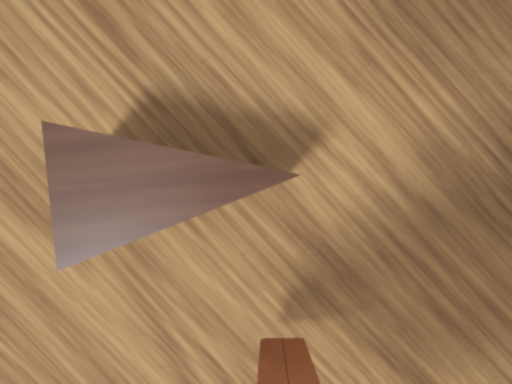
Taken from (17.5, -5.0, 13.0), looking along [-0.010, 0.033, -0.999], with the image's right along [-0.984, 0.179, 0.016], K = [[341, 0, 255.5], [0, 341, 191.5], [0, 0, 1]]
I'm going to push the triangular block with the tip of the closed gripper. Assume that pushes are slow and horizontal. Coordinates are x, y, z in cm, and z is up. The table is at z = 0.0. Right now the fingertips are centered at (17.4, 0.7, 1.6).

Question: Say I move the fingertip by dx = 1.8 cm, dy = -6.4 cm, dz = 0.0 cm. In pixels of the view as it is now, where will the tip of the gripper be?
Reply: (193, 170)

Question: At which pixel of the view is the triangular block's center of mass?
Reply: (155, 187)

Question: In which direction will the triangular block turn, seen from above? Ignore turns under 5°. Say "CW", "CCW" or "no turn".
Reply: CCW
